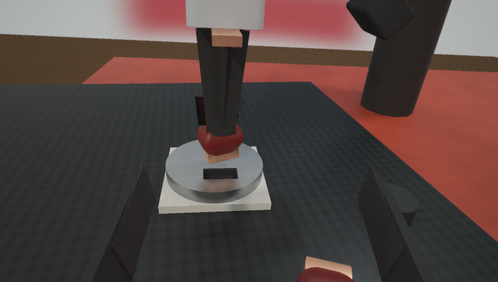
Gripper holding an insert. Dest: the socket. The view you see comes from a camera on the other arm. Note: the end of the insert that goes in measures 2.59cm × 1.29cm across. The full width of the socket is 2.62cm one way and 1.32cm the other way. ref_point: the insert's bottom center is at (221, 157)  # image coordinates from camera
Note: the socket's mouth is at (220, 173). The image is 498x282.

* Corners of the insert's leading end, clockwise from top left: (205, 157), (233, 150), (238, 157), (209, 164)
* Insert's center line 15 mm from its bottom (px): (220, 141)
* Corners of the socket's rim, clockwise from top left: (204, 169), (235, 168), (236, 178), (204, 178)
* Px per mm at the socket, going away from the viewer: 0.7
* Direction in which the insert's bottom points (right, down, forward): [0.03, 0.88, 0.47]
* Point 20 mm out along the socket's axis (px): (220, 152)
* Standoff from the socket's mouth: 10 mm
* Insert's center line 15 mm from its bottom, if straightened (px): (222, 141)

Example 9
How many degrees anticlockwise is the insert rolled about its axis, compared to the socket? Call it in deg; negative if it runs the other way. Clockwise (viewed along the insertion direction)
15.9

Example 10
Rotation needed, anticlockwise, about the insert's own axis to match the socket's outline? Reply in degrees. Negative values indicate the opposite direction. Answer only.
-15.9

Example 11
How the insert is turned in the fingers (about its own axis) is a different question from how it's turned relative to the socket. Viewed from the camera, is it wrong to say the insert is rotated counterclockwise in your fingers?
No

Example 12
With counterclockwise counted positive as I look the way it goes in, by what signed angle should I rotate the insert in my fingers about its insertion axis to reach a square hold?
-16.0°

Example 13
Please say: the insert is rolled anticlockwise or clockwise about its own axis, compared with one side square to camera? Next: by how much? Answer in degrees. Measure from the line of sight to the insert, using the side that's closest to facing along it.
Anticlockwise, 15.7 deg

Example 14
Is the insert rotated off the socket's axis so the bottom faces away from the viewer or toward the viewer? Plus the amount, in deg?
Toward, 1.9 deg

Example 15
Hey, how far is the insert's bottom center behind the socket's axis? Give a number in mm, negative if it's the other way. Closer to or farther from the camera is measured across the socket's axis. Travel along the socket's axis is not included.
9

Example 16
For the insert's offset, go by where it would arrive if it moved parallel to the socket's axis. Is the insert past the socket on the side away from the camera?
Yes

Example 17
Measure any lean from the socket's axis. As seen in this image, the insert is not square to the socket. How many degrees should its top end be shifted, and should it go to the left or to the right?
5.1 degrees, to the right

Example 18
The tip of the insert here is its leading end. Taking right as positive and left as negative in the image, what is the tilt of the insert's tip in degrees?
5.1°
